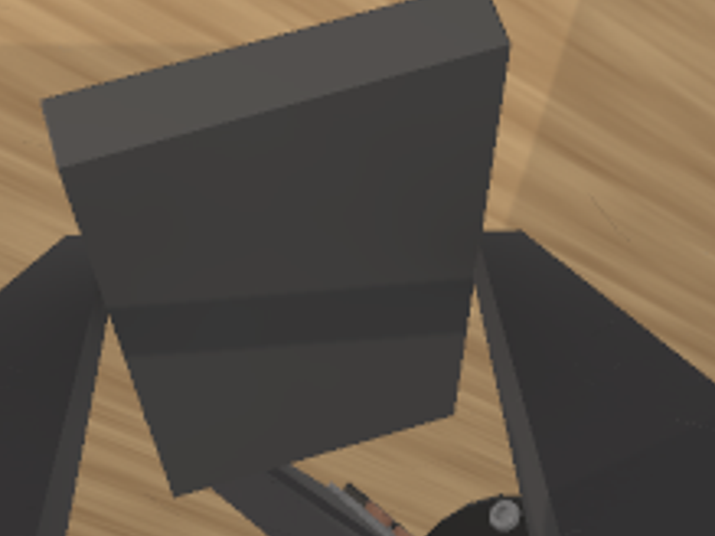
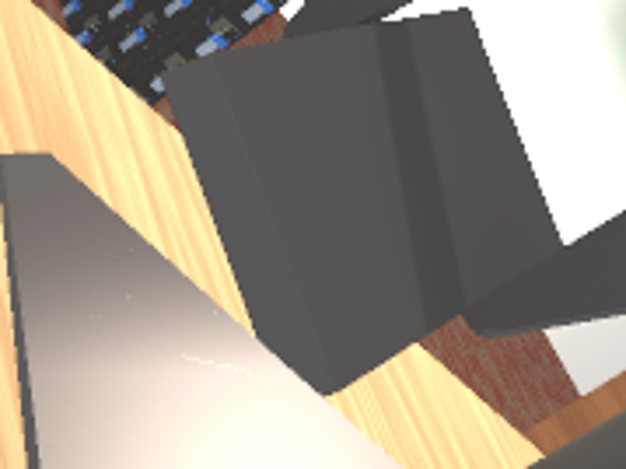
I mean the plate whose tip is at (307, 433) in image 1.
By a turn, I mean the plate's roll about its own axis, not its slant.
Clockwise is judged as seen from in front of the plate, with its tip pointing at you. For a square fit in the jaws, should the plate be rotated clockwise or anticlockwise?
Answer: Anticlockwise
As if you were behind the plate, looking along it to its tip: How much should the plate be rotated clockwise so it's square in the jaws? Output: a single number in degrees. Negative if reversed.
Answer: 16
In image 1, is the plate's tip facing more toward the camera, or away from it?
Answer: Away
